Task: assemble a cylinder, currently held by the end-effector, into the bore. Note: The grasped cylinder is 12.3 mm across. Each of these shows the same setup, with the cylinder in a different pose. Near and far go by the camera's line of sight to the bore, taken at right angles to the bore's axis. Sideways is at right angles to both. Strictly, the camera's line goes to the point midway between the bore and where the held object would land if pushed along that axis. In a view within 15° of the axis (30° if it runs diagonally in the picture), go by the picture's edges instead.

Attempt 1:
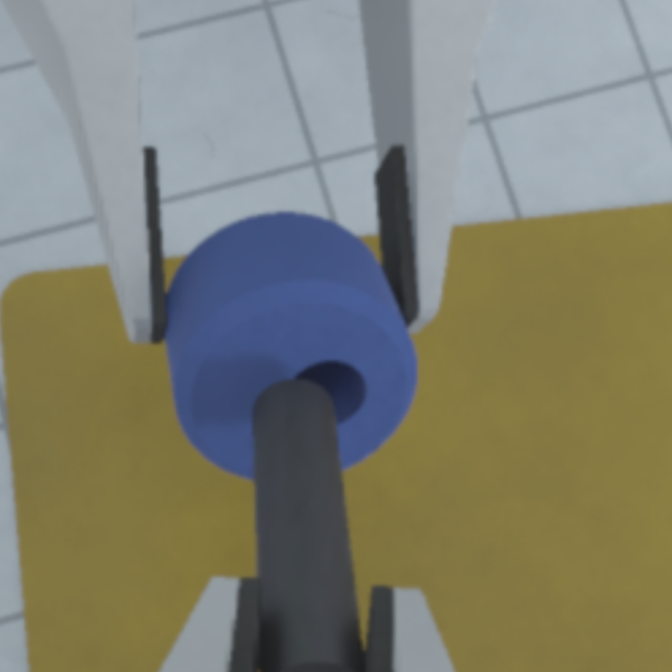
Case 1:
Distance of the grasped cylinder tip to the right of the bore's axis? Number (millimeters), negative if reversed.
-5.7
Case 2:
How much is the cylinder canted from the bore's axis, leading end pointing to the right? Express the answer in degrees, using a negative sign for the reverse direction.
6
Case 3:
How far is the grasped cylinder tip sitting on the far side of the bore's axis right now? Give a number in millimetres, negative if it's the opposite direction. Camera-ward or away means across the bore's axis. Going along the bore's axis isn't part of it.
-3.9
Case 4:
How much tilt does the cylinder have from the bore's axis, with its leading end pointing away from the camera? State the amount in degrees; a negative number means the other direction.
3
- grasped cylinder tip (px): (293, 413)

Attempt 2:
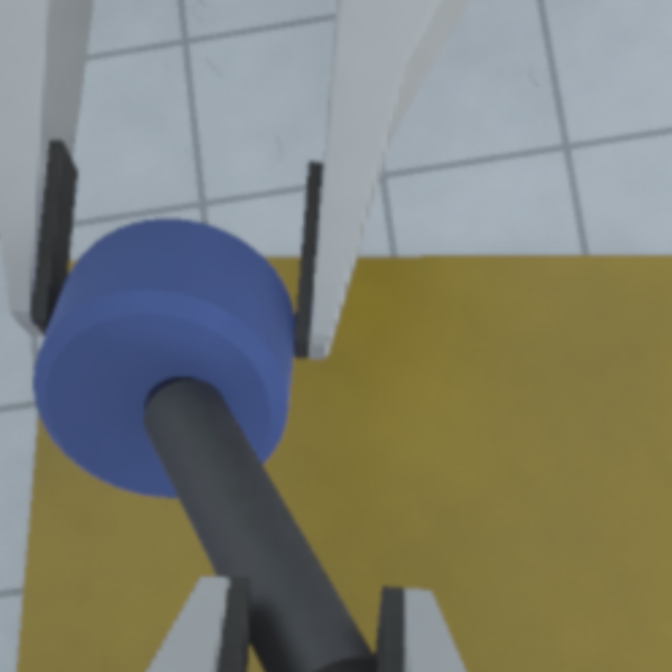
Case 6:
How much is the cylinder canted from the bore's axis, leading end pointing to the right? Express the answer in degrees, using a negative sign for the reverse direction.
-24
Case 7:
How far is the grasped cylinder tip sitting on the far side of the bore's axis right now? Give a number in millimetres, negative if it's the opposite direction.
-2.6
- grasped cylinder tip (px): (184, 414)

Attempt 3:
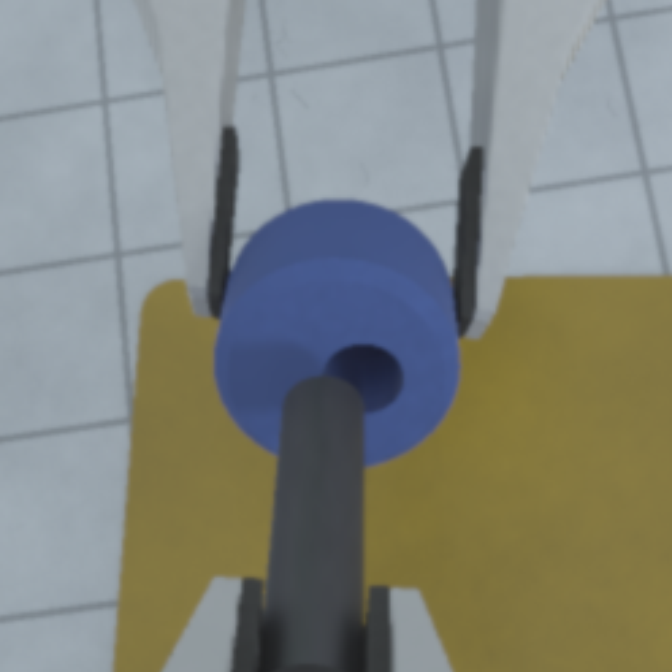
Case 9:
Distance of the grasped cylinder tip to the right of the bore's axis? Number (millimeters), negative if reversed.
-5.8
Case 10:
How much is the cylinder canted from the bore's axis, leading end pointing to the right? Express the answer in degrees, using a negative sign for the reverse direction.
0
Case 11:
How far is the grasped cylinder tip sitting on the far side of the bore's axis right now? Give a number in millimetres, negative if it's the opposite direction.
-0.2
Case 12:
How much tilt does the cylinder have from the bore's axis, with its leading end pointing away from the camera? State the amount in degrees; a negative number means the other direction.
-3
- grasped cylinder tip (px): (323, 410)

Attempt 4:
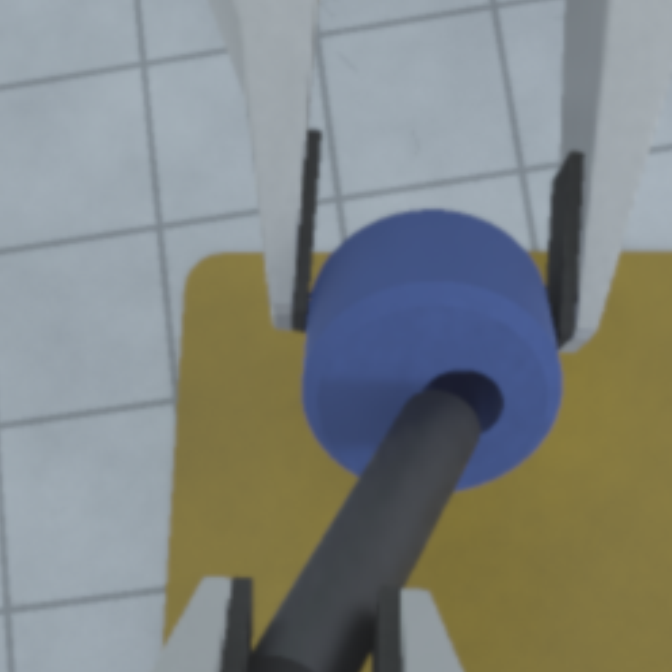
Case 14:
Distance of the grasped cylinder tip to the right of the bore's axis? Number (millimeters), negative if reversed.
-3.2
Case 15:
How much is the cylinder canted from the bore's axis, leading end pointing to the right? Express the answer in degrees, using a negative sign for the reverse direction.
20
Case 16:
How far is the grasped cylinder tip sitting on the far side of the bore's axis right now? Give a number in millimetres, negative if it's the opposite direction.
1.8
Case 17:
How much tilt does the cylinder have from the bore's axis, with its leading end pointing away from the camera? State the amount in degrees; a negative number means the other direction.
4
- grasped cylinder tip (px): (440, 425)

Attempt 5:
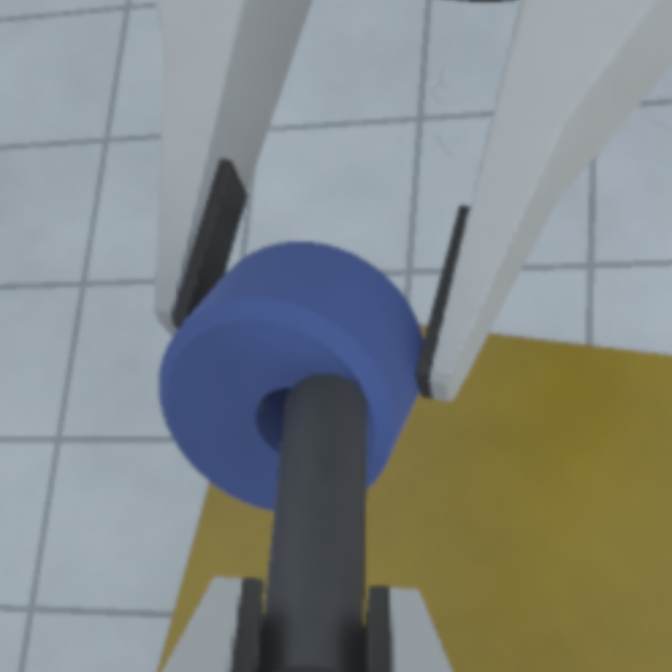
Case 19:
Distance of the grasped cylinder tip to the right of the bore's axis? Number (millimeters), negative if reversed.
2.9
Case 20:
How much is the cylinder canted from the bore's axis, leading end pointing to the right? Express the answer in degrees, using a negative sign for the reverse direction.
-15
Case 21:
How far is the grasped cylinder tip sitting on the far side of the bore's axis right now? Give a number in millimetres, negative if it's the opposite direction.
-6.9
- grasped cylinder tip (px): (326, 407)
